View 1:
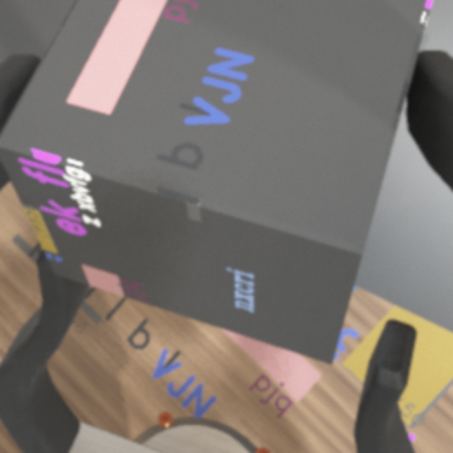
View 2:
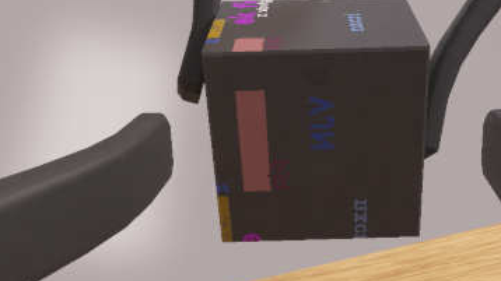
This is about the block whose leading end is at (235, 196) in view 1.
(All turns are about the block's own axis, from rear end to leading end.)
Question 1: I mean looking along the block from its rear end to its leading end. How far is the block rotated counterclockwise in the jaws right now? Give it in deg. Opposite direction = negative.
-18

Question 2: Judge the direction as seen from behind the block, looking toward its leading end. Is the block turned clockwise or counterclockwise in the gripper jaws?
Clockwise

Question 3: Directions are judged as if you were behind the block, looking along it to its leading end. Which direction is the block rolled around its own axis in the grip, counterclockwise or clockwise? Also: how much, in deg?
18 deg clockwise

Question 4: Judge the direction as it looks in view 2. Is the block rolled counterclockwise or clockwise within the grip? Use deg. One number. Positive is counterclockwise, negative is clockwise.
18
